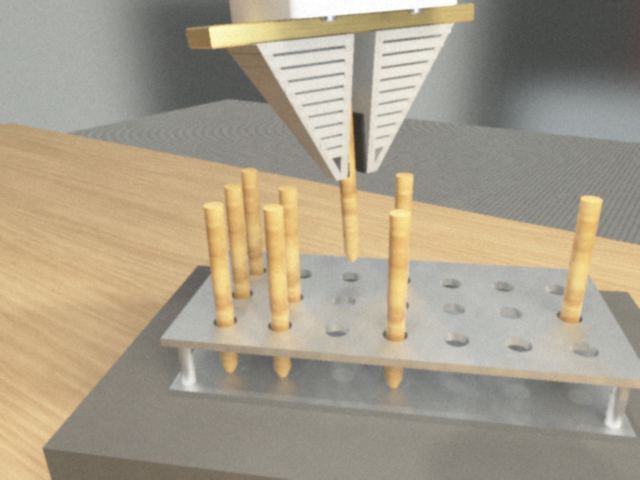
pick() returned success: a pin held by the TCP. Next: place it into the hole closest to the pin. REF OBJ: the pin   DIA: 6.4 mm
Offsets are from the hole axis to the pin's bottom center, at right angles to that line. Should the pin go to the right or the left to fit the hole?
It should go to the left.
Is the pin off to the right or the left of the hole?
It's off to the right.
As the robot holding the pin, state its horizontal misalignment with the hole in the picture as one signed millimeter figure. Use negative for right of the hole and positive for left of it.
-1 mm
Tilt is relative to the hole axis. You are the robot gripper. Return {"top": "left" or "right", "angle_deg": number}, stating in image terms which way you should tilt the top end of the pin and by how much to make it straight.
{"top": "right", "angle_deg": 4}
